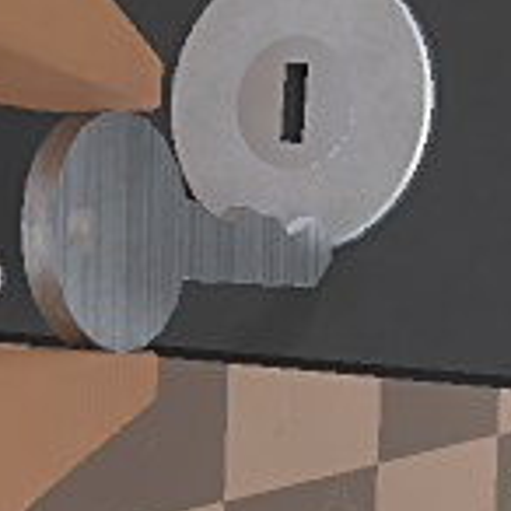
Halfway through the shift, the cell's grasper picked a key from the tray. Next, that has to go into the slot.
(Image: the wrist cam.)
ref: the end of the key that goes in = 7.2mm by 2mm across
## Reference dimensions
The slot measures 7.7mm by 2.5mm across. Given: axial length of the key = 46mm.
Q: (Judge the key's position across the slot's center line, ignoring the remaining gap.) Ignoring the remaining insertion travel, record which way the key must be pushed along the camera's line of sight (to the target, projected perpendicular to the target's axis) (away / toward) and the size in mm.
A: Away, 5.6 mm

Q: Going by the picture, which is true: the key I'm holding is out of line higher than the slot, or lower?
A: lower
